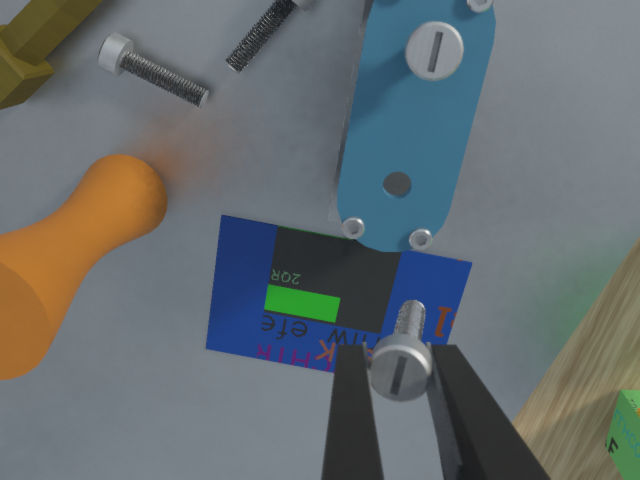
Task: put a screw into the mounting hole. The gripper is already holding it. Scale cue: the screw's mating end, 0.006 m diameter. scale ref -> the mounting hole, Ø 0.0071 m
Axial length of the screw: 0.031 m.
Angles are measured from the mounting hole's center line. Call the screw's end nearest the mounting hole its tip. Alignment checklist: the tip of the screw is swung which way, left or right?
right
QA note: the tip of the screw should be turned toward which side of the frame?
Left
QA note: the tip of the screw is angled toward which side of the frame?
Right
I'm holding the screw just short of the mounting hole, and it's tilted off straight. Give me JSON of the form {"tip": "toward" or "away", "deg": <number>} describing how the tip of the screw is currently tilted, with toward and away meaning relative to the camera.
{"tip": "away", "deg": 9.9}
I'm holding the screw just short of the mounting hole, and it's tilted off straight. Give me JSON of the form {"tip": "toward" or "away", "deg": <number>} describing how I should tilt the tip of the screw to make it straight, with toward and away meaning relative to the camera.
{"tip": "toward", "deg": 9.9}
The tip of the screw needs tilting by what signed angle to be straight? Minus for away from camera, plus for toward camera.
+9.9°
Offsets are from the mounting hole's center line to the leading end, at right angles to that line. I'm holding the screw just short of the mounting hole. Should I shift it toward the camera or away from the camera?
I should shift it toward the camera.
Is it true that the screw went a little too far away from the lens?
Yes
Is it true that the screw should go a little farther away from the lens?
No
